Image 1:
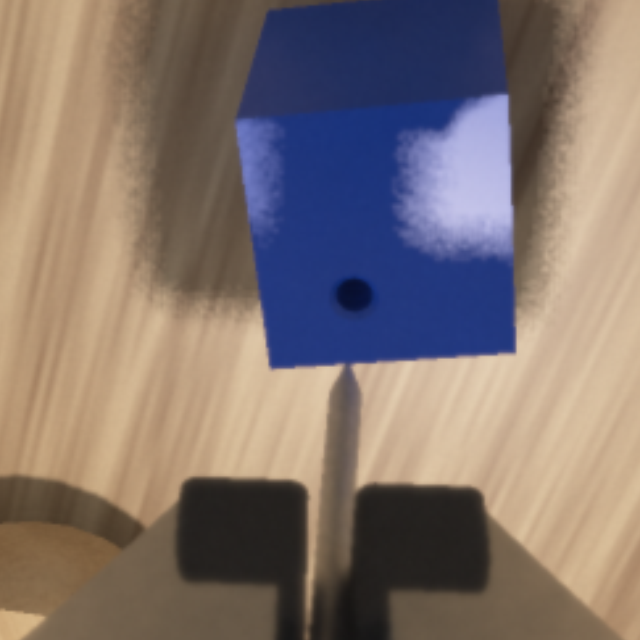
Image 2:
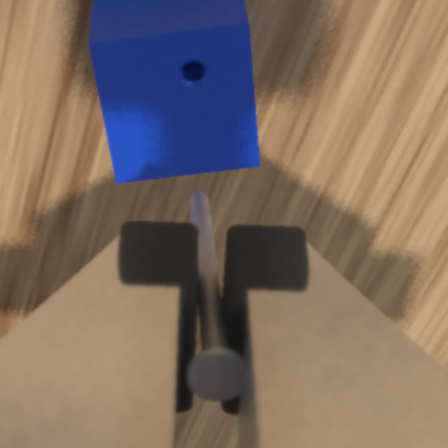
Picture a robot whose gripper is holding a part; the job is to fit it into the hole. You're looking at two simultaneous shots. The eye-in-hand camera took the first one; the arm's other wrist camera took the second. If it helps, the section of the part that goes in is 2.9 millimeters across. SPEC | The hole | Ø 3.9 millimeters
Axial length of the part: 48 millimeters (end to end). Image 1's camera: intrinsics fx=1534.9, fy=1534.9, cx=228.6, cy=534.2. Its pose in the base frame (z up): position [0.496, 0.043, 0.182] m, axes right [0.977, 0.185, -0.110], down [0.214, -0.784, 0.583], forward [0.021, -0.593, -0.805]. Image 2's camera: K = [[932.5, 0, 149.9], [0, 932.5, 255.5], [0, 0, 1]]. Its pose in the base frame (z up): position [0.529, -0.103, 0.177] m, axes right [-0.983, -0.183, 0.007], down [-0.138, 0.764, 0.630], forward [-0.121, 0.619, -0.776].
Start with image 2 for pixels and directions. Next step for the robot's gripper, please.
Swing the part's rear end 10 deg farther from the camera, pivoting on its tip. Shift the part 0.9 mm right and 6.2 mm closer to the camera. Then push it straight in.
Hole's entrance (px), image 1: [354, 298]
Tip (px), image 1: [347, 363]
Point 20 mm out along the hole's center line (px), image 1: [344, 394]
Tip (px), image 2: [197, 188]
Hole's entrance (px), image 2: [193, 73]
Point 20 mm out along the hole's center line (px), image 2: [199, 136]
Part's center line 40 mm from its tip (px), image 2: [213, 337]
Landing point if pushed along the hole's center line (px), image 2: [191, 105]
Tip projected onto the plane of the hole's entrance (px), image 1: [359, 243]
